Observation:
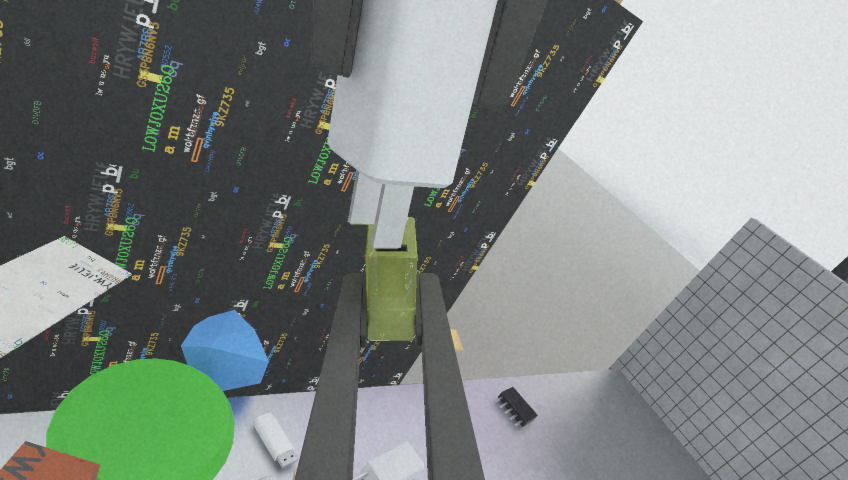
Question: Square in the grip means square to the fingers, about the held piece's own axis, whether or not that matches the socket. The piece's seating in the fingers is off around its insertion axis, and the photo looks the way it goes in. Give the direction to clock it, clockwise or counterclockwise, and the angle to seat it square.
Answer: clockwise, 25°
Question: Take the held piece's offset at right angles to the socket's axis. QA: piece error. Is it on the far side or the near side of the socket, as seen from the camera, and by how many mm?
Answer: Near side, 21.6 mm
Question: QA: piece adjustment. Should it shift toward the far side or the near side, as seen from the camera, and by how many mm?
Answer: Far side, 21.6 mm
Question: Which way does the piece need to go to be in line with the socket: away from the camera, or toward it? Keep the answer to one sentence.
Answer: It needs to go away from the camera.
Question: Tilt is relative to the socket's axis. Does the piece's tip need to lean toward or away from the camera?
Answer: It needs to lean away from the camera.
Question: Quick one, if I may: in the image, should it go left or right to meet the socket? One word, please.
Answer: right
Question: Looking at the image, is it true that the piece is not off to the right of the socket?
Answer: Yes
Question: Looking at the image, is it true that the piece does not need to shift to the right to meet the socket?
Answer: No
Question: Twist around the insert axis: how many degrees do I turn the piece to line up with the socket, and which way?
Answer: 25°, clockwise
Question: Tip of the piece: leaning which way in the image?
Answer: Left
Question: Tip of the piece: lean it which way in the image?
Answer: Right
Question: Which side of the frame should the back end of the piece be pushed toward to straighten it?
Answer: Left
